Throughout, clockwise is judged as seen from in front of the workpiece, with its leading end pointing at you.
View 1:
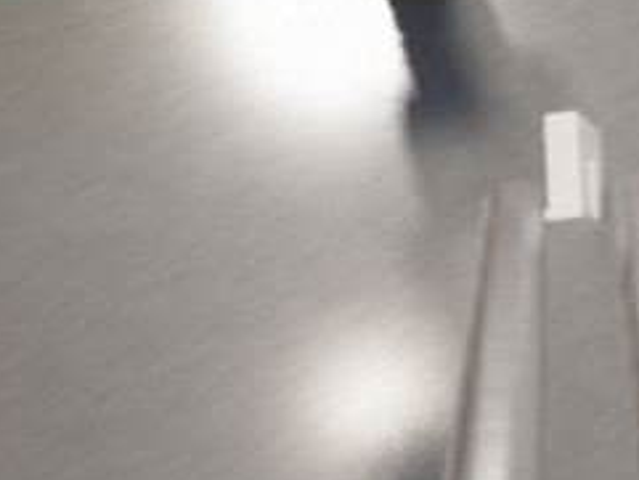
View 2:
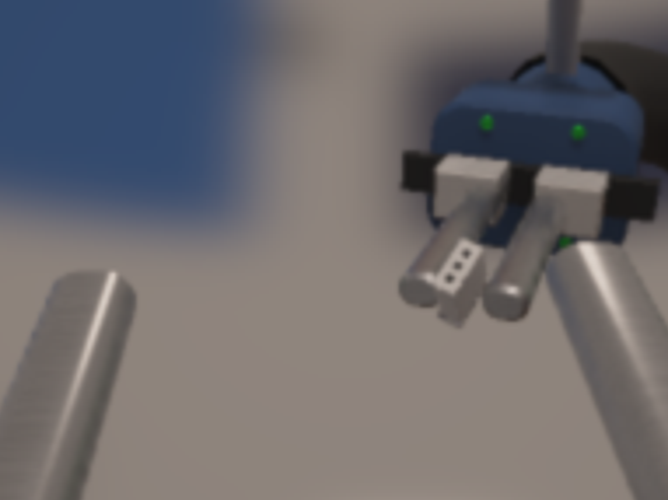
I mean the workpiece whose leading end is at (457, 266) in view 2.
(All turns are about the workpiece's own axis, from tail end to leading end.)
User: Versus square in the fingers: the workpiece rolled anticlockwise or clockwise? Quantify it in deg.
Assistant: 19.0 degrees clockwise
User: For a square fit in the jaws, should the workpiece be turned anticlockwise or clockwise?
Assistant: Anticlockwise
